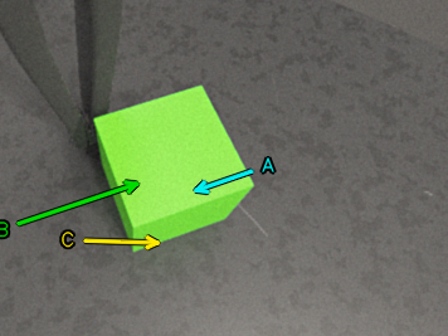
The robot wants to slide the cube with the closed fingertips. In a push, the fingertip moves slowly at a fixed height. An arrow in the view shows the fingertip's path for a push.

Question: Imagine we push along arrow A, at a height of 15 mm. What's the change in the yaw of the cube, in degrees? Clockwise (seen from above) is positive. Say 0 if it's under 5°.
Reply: 8
